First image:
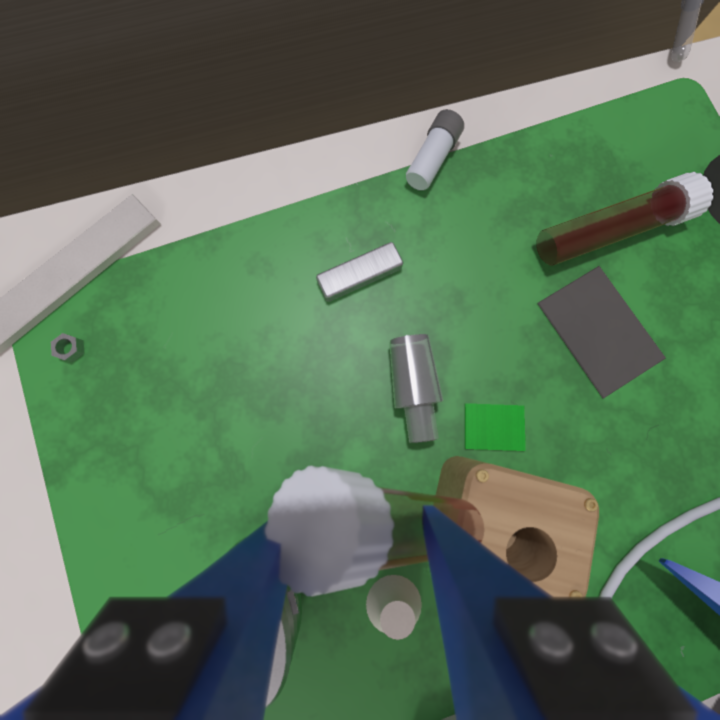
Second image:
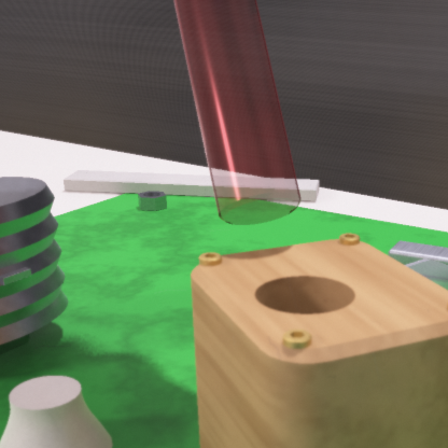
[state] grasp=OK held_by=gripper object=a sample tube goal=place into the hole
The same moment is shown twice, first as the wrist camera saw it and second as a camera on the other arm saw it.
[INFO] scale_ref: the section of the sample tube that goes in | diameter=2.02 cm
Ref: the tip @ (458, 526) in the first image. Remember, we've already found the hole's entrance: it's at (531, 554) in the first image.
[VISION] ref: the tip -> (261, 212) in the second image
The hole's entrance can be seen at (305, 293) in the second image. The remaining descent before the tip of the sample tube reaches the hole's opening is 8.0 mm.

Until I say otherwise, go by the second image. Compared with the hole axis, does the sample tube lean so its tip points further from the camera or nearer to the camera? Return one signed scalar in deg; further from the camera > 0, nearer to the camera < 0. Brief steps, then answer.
If it were straight, the sample tube would be seen about 74° from end-on
It's seen about 107° from end-on
Its rear end leans 107 - 74 = 33° further from the camera, so its tip points nearer to the camera
=> -33
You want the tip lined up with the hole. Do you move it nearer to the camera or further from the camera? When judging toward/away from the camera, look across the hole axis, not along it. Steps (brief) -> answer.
The second image: tip at (261, 212), hole at (305, 293)
The first image: tip at (458, 526), hole at (531, 554)
Let g be the gap along the axis, d the offset away from the second image's camera, and s the offset to the right in the second image
s ≈ -9.7 mm
In the second image it looks 19.4 mm out along the axis: 0.92 g + 0.38 d + 0.01 s = 19.4
In the first image it looks -25.4 mm out along the axis: 0.45 g - 0.89 d + 0.07 s = -25.4
Solving: g = 8.0 mm, d = 31.8 mm
=> nearer
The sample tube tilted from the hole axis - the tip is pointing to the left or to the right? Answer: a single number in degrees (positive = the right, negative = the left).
12
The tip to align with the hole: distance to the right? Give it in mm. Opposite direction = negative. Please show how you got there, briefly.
Tip at (261, 212), hole at (305, 293)
Gap along the axis ≈ 8.0 mm
Pushed straight in, it lands at (261, 243)
Its miss has a component of 43.3 px to the left
Scale that way ≈ 4.45 px/mm
Offset = 43.3 / 4.45 = 9.7 mm
=> 9.7
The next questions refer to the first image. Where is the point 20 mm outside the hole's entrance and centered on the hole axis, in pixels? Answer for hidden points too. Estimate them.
(556, 571)
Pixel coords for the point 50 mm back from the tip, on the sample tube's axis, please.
(399, 526)
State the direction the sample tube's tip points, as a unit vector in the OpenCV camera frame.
[0.53, 0.32, 0.78]
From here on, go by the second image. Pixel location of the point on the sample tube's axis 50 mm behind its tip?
(219, 22)
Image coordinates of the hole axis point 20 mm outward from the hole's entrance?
(306, 199)
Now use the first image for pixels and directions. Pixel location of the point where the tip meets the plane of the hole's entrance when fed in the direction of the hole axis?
(453, 521)
